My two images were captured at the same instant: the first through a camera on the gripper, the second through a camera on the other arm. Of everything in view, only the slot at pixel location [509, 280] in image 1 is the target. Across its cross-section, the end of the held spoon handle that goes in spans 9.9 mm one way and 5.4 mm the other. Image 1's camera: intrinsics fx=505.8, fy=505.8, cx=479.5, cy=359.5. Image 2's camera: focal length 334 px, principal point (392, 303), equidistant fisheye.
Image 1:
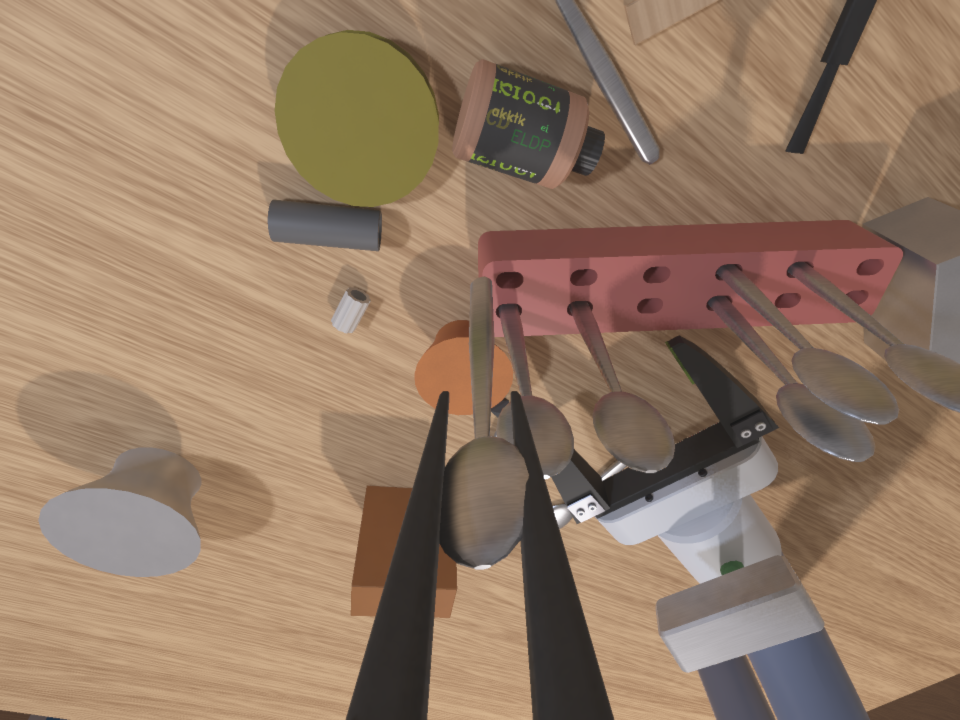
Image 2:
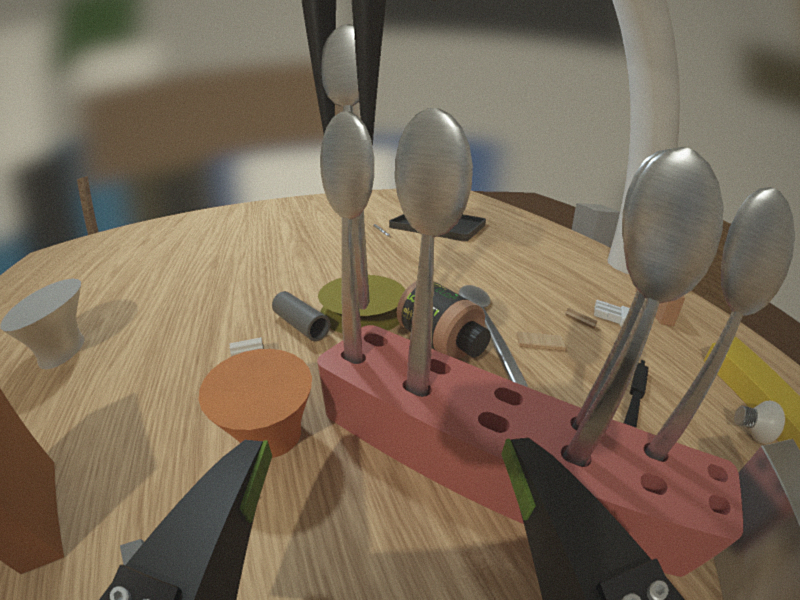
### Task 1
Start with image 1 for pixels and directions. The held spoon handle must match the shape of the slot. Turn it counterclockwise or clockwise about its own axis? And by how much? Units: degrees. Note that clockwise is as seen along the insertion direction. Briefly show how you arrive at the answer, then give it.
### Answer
Across its leading end, its midline runs from (475, 281) to (487, 278)
Matched to the slot, that would run from (474, 280) to (487, 280)
So it's rolled about 16° counterclockwise
Final answer: 16° clockwise
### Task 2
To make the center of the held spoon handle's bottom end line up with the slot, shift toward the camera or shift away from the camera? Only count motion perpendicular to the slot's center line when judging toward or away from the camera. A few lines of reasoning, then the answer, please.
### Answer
Image 1: leading end at (481, 280), slot at (509, 280)
Image 2: leading end at (361, 307), slot at (375, 339)
Let g be the gap along the axis, d the offset away from image 1's camera, and s the offset to the right in image 1
s ≈ -13.2 mm
In image 1 it looks -3.2 mm out along the axis: 0.47 g + 0.88 d + 0.05 s = -3.2
In image 2 it looks 17.1 mm out along the axis: 0.82 g - 0.51 d - 0.28 s = 17.1
Solving: g = 10.9 mm, d = -8.7 mm
Final answer: away
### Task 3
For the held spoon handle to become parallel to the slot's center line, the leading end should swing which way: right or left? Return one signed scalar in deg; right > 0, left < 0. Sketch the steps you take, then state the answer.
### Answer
Leading end at (481, 280)
50 mm back along its center line: (481, 340)
If it were straight, that would be at (489, 340)
The difference has a component of 7.9 px left
At about 2.64 px/mm, that's 7.9 / 2.64 = 3.0 mm
Its back end leans asin(3.0 / 50) = 3° that way, so its leading end points right
Final answer: -3
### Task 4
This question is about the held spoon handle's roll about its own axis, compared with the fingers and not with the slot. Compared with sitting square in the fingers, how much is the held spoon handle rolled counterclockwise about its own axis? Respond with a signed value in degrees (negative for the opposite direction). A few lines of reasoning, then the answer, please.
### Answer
Across its leading end, its midline runs from (475, 281) to (487, 278)
Square in the fingers, that would run from (474, 280) to (487, 280)
So it's rolled about 17° counterclockwise
Final answer: 17
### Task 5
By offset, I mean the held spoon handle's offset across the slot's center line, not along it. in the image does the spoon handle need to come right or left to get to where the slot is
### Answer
right
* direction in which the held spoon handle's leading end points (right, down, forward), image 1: [0.00, -0.59, 0.81]
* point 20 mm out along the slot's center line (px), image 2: (375, 305)
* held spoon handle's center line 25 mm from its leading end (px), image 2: (357, 263)
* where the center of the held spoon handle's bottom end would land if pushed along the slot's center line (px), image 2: (362, 325)
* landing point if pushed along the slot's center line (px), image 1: (479, 269)
